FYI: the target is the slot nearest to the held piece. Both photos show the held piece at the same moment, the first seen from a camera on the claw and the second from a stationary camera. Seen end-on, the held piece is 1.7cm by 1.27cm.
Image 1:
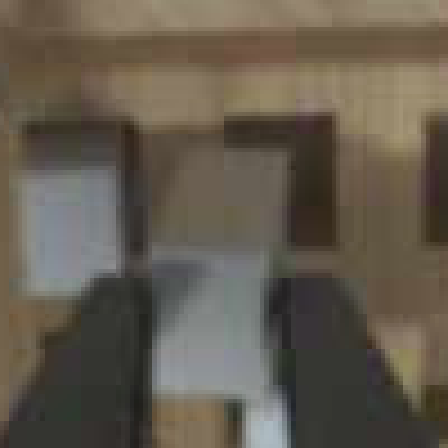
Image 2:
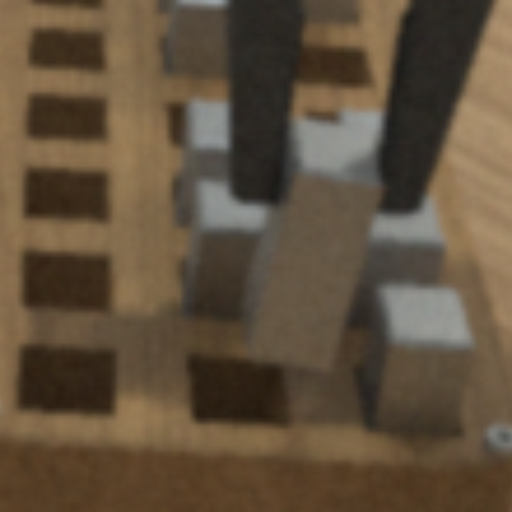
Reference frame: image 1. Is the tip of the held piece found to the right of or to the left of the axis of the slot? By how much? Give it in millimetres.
5.9 mm left
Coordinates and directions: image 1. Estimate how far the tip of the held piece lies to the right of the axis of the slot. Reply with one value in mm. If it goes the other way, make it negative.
-5.9
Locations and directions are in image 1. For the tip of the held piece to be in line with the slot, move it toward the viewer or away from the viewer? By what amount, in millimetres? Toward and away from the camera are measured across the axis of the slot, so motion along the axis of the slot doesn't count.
0.6 mm away
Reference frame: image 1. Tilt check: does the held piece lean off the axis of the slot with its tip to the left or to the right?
Right
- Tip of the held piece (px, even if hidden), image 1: (238, 209)
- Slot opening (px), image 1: (281, 184)
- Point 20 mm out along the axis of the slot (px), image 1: (288, 244)
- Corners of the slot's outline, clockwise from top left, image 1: (222, 116), (338, 112), (339, 249), (227, 253)
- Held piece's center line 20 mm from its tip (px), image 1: (221, 278)
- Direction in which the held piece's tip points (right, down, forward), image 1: [0.10, -0.33, 0.94]
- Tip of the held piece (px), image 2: (284, 340)
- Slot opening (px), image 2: (237, 390)
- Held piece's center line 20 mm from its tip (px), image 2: (316, 224)
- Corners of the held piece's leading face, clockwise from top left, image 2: (246, 309), (317, 321), (322, 373), (250, 360)
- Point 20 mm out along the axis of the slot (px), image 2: (254, 276)
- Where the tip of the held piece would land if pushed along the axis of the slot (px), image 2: (275, 393)
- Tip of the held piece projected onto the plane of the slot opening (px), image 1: (237, 182)
